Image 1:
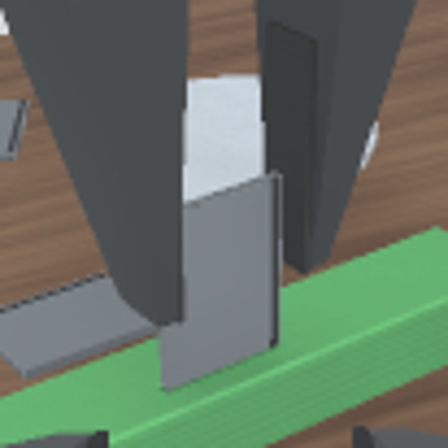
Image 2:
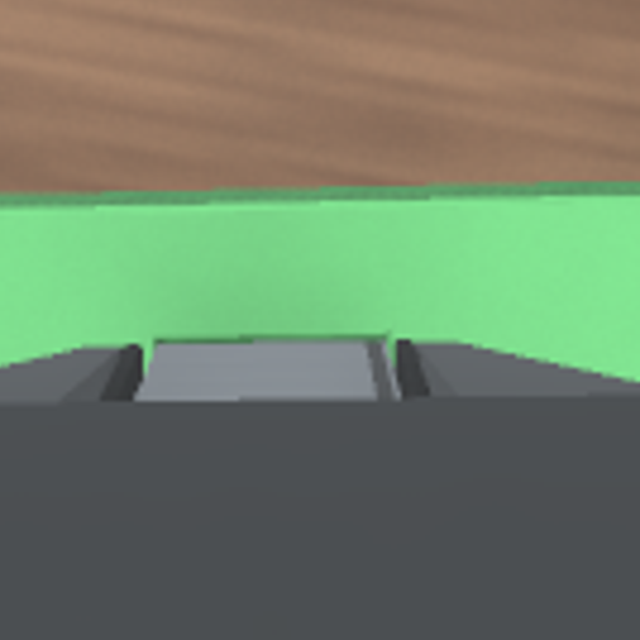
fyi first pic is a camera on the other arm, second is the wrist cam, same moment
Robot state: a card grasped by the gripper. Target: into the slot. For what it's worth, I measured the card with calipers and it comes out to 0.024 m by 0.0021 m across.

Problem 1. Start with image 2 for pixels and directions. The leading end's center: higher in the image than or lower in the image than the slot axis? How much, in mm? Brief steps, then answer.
Leading end at (271, 351), slot at (271, 350)
Gap along the axis ≈ 0.2 mm
Pushed straight in, it lands at (271, 351)
Its miss has a component of 1.3 px toward the bottom of the picture
Scale that way ≈ 9.32 px/mm
Offset = 1.3 / 9.32 = 0.1 mm
=> 0.1 mm lower
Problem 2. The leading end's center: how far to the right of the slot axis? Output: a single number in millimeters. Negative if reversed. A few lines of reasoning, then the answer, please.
Leading end at (271, 351), slot at (271, 350)
Gap along the axis ≈ 0.2 mm
Pushed straight in, it lands at (271, 351)
Its miss has a component of 0.1 px right
Scale that way ≈ 9.49 px/mm
Offset = 0.1 / 9.49 = 0.0 mm
=> 0.0
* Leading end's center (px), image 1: (221, 365)
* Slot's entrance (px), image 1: (221, 365)
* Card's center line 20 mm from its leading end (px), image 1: (220, 261)
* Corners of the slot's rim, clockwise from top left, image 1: (158, 386), (272, 339), (281, 345), (167, 392)
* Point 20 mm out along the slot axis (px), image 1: (219, 261)
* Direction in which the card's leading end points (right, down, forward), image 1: [0.04, 0.76, 0.64]
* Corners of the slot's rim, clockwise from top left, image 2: (155, 339), (388, 336), (387, 360), (155, 364)
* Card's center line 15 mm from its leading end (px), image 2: (268, 383)
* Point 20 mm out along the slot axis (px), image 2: (268, 393)
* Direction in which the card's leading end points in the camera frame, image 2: [0.06, -0.28, 0.96]
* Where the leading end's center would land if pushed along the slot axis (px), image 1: (221, 365)
